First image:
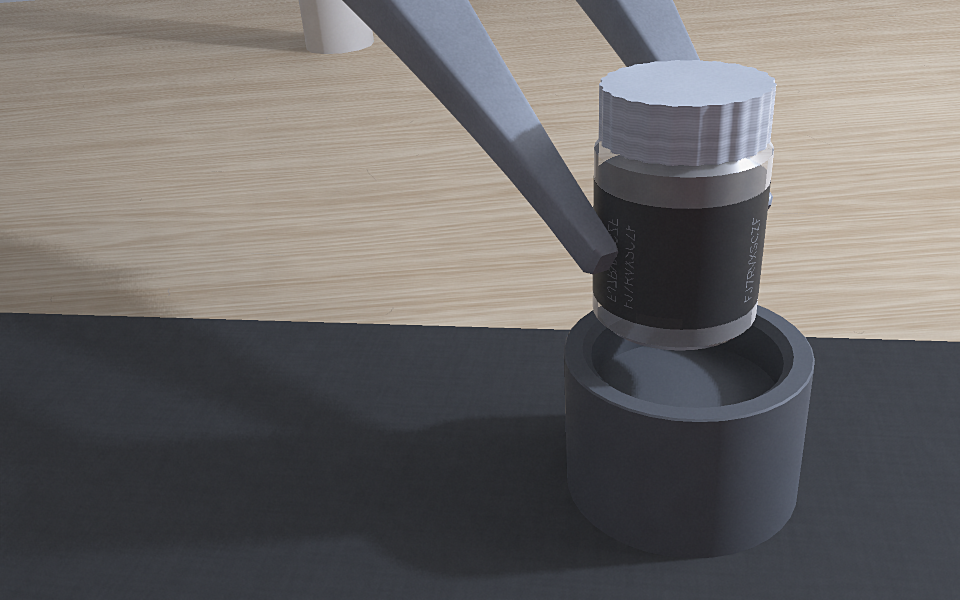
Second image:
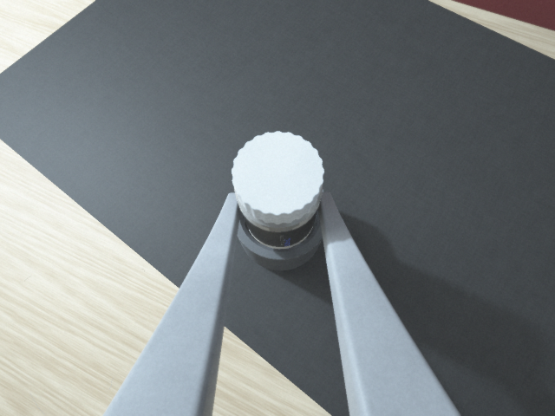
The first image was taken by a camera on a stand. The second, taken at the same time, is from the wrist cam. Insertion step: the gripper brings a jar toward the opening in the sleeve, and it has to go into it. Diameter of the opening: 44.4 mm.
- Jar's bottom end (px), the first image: (672, 313)
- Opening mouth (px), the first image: (685, 347)
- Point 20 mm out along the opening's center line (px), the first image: (689, 272)
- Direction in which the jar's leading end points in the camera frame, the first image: [0.06, 0.88, 0.48]
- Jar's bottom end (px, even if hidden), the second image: (280, 216)
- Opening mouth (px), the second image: (280, 210)
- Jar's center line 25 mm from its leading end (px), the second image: (279, 199)
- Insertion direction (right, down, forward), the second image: [0.01, 0.34, 0.94]
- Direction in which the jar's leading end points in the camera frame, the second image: [0.03, 0.34, 0.94]
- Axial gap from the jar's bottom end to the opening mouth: 7 mm
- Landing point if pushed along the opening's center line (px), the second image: (280, 219)
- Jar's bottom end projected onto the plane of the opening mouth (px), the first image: (671, 337)
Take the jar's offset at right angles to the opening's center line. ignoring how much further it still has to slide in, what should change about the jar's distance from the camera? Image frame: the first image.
make it closer
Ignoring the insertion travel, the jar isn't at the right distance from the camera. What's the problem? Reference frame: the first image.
It's too far from the camera.
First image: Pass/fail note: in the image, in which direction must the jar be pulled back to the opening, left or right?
Right
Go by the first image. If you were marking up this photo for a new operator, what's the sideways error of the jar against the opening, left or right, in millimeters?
Left, 3 mm
